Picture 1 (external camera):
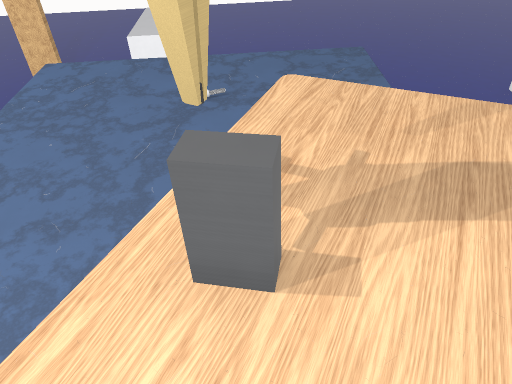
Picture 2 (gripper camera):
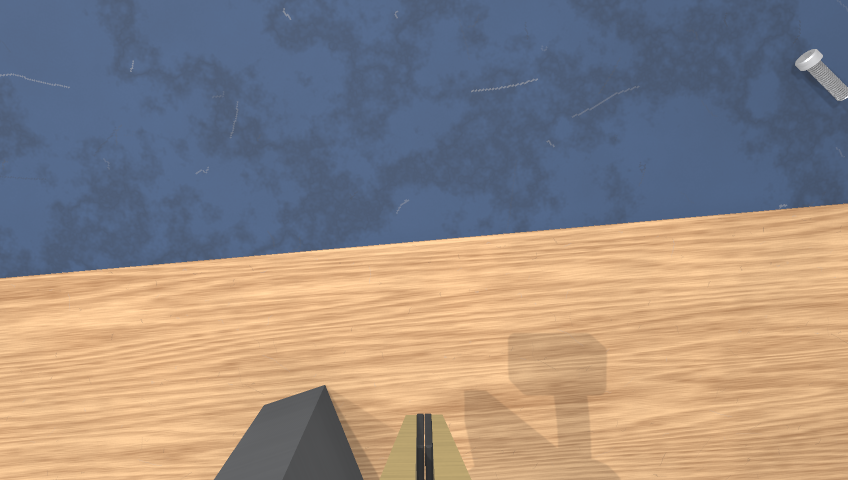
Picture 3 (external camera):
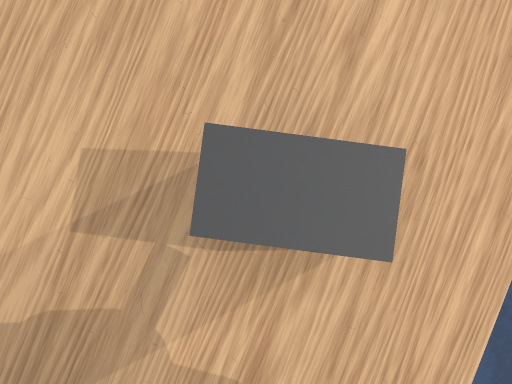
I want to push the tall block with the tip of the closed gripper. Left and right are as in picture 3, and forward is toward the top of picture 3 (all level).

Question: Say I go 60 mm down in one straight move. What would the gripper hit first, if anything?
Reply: Nothing
